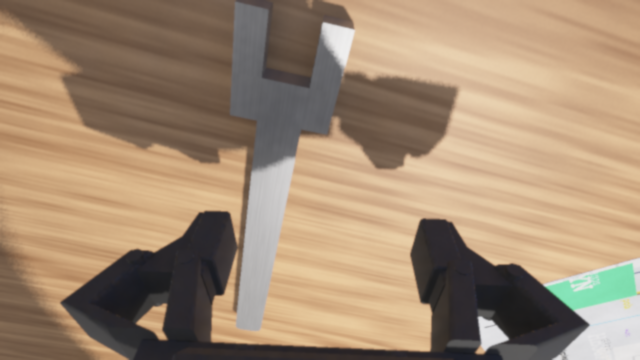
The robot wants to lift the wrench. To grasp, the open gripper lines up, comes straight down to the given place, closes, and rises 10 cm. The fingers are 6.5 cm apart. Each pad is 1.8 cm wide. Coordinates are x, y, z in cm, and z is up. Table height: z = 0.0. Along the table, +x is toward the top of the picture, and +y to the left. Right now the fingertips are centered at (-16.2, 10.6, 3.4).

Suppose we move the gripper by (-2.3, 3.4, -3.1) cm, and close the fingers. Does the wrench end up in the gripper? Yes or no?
Yes
